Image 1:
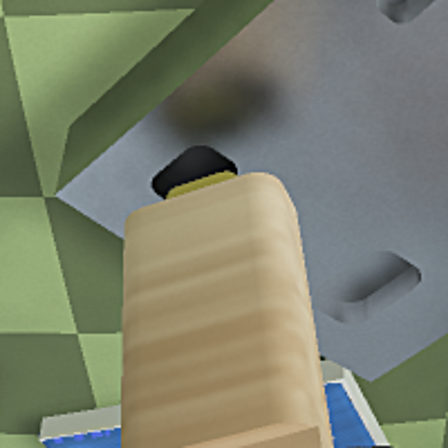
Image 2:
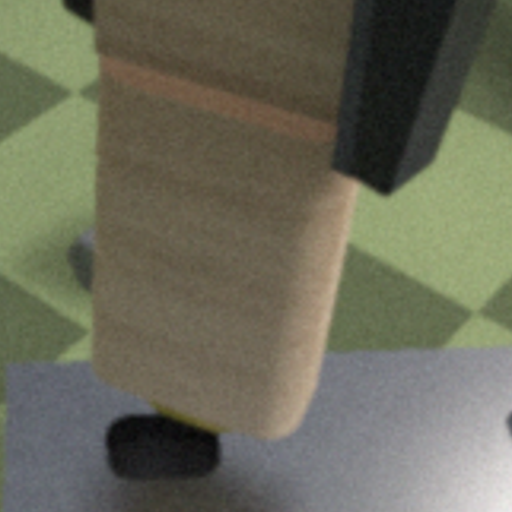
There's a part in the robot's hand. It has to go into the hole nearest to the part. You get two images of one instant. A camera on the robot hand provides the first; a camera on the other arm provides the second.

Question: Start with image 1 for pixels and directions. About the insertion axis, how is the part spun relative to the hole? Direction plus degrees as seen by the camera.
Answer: CW 26°
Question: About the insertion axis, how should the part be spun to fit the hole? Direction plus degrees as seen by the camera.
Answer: CCW 26°
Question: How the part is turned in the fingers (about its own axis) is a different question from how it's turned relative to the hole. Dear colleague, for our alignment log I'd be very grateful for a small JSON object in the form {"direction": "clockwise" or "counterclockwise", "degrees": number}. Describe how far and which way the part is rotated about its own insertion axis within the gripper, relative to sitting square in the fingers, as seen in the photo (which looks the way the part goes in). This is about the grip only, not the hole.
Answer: {"direction": "counterclockwise", "degrees": 21}
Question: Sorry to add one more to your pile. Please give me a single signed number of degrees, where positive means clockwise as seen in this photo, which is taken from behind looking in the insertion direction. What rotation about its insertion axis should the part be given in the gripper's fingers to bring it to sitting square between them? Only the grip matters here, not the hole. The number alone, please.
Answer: 21
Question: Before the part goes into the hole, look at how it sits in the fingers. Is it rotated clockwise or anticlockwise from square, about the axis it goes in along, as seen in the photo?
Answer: It's rotated anticlockwise from square.
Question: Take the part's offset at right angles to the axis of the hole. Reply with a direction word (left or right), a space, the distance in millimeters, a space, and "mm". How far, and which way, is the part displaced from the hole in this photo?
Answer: right 2.4 mm
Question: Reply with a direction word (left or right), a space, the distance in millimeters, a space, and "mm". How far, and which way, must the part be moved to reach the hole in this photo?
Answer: left 2.4 mm
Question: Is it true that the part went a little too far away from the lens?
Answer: No
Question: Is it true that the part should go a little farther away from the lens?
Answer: Yes
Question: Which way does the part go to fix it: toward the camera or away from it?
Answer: Away from the camera, 3.5 mm.
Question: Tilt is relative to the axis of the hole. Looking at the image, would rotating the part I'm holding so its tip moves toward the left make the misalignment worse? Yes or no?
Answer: Yes
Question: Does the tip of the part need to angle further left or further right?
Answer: Further right
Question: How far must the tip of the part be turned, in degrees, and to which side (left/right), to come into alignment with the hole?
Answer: 3 degrees, right
